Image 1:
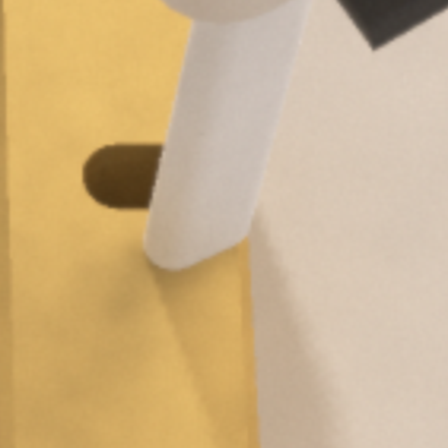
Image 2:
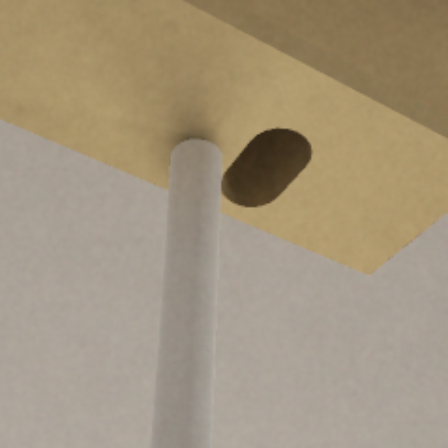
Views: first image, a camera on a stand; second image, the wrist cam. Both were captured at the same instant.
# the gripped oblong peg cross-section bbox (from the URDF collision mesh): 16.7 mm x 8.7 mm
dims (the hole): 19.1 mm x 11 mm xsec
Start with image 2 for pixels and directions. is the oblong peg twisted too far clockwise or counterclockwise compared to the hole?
counterclockwise
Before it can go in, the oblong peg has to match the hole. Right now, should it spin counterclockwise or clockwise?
clockwise
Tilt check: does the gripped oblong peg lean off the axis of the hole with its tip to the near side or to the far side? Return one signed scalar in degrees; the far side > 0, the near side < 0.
-1
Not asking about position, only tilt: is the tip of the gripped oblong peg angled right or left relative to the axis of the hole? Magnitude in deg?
1° left
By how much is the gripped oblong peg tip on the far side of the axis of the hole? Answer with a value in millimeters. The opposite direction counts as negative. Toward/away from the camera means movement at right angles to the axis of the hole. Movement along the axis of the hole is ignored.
1.5
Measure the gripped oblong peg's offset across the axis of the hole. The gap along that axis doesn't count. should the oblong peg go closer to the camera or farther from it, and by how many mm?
closer to the camera, 1.5 mm
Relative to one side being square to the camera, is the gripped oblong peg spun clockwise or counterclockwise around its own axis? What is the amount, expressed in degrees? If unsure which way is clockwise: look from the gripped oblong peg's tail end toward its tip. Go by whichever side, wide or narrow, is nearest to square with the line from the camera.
1° counterclockwise
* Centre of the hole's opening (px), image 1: [146, 176]
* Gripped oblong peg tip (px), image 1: [196, 232]
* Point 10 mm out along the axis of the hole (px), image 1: [153, 145]
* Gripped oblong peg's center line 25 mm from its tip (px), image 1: [217, 148]
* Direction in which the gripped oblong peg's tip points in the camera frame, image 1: [0.03, 0.43, 0.90]
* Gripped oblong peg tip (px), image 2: [196, 175]
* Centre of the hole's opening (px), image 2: [264, 170]
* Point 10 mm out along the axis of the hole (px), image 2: [263, 215]
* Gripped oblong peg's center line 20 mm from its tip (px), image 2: [190, 270]
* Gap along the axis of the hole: 0.4 mm
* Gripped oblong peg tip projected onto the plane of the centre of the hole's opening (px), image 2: [196, 174]
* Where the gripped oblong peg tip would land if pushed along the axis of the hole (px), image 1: [196, 234]
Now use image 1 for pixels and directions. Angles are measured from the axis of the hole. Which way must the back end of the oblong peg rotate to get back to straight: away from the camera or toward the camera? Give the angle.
Toward the camera, 2°
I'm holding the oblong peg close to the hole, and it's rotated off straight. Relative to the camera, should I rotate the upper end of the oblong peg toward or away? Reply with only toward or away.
toward
